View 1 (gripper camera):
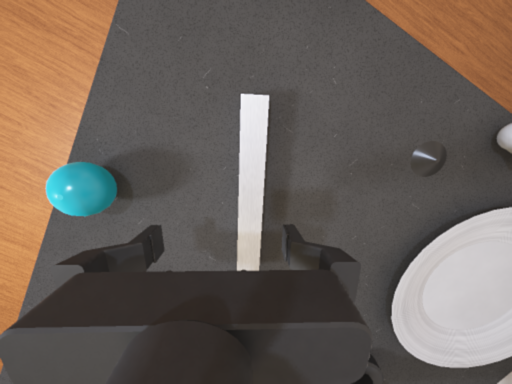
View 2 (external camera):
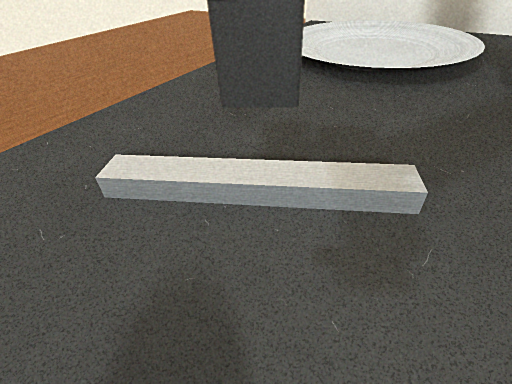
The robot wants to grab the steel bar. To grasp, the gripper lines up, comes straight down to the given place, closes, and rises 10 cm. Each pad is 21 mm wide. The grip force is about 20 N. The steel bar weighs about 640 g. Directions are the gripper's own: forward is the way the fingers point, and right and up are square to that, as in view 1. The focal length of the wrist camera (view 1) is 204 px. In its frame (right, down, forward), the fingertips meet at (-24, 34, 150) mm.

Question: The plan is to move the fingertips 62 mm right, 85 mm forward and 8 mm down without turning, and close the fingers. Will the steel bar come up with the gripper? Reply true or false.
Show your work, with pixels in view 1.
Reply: Open fingertips: (249, 207) and (324, 207)
Their height above the table: 4 mm
Way in: a finger hits the steel bar at (248, 219).
Answer: false
